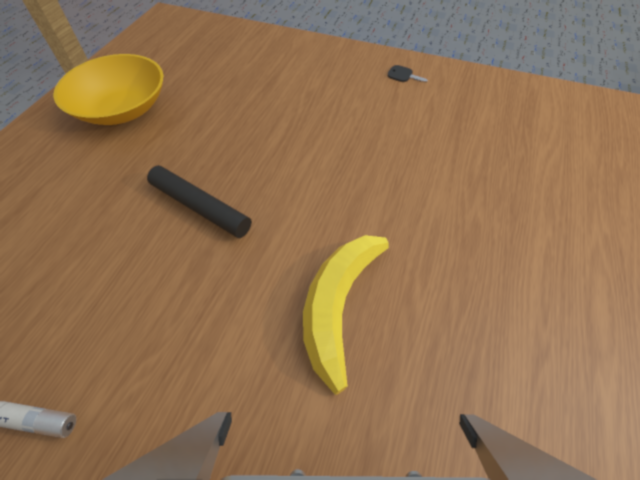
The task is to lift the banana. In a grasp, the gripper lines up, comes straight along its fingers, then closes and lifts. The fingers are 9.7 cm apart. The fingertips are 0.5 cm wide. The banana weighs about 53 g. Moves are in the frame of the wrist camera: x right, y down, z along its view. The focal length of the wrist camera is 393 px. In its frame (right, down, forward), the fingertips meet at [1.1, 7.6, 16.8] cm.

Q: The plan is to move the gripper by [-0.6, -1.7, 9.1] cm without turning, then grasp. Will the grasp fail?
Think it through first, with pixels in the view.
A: Open fingertips: [253, 328] and [400, 329]
Their height above the table: 3.3 cm
Way in: clear.
Between the pads: nothing. They close 1.0 cm short of it.
Answer: Yes

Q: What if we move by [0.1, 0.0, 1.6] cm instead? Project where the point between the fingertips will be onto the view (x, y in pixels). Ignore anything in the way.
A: [344, 402]

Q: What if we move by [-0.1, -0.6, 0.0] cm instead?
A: [343, 402]
